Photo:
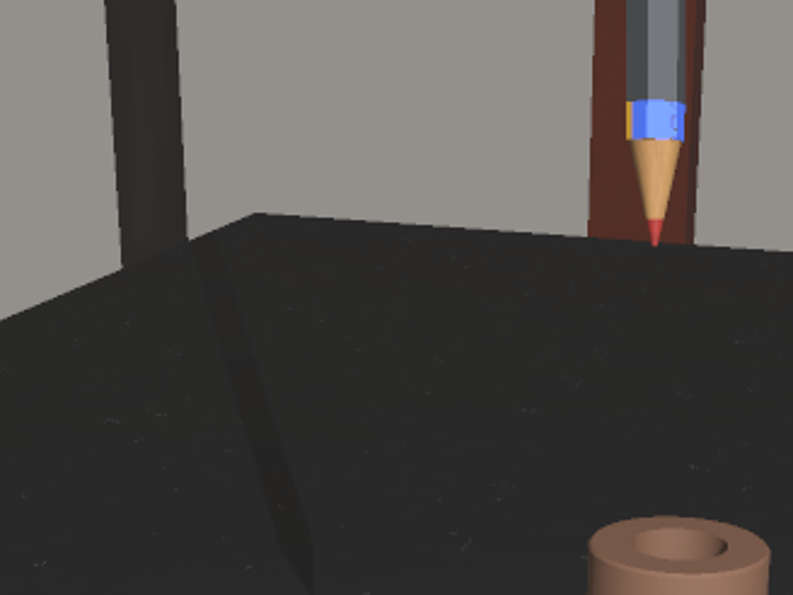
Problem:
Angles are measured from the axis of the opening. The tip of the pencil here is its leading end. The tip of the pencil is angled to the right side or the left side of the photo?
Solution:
It is angled to the right side.

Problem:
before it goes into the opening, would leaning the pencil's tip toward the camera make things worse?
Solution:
yes

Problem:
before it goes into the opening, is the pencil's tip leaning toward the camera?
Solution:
yes

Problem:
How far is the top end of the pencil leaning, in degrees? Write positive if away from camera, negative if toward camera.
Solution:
+11°

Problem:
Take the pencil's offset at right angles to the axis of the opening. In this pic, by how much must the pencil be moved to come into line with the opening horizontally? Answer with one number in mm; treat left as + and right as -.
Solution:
-4.7 mm

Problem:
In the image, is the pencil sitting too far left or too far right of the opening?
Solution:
Left
